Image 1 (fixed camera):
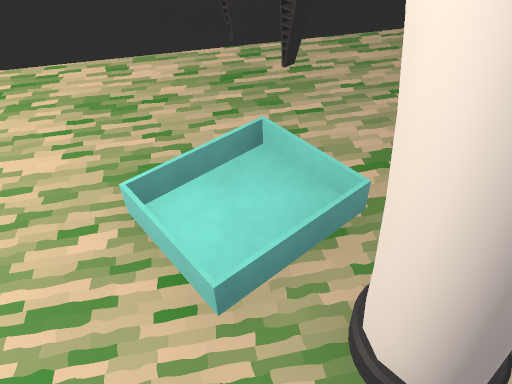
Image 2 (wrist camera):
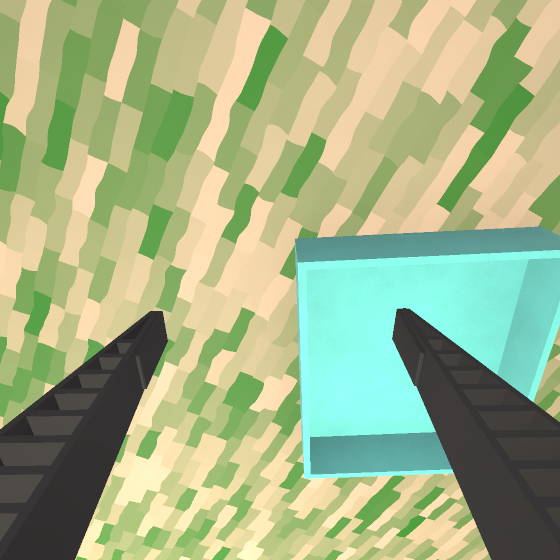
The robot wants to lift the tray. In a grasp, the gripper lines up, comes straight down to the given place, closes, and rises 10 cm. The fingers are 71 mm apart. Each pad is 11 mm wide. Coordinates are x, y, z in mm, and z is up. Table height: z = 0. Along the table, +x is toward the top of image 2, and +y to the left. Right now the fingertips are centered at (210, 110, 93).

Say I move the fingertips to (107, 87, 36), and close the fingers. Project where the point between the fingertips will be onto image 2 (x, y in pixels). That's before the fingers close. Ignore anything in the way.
(319, 421)

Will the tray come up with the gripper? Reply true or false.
false
